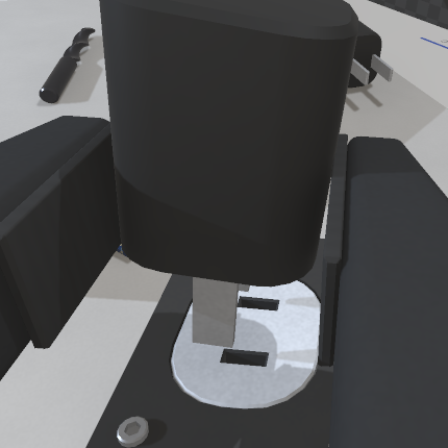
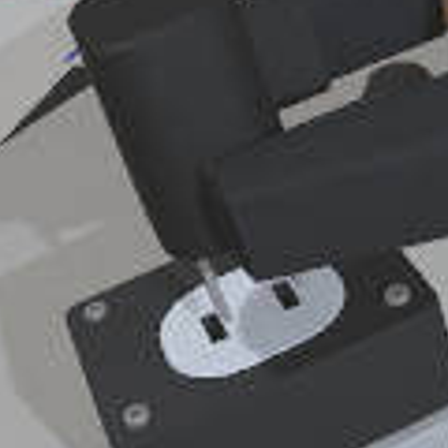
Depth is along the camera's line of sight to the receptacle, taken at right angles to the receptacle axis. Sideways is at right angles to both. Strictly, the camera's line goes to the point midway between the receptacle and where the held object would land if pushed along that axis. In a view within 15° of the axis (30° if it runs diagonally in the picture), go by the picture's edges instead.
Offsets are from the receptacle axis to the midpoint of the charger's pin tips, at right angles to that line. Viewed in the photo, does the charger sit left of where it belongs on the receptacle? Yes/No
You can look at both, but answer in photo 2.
No
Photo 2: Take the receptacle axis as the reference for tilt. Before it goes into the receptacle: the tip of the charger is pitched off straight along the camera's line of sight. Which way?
Toward the lens
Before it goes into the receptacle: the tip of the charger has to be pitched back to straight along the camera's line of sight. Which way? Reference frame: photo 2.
Away from the lens
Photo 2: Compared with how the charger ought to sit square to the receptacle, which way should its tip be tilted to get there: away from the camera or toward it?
Away from the camera
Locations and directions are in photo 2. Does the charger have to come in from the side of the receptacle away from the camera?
No
